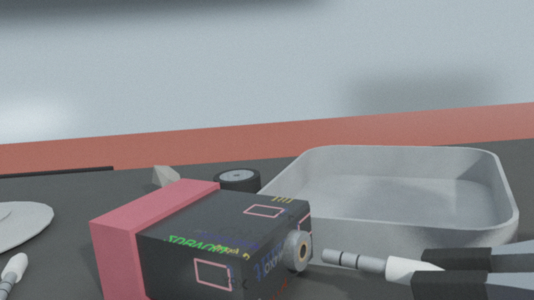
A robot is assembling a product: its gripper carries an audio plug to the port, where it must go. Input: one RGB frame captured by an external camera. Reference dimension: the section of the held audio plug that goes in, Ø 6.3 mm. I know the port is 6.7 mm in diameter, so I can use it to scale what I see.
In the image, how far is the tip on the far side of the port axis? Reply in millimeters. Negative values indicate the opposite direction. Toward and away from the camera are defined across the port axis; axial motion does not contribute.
-1.5
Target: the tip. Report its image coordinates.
(322, 255)
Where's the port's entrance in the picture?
(303, 251)
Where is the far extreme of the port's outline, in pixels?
(305, 251)
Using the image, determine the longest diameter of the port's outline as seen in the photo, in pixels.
14
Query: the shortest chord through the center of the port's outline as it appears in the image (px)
6
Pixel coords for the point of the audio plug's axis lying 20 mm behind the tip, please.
(365, 263)
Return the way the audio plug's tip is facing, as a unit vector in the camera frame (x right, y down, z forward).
[-0.86, -0.06, 0.51]
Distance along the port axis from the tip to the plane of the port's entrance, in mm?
10.7 mm
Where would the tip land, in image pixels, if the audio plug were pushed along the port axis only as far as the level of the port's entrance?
(301, 250)
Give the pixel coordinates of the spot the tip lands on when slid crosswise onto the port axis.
(324, 255)
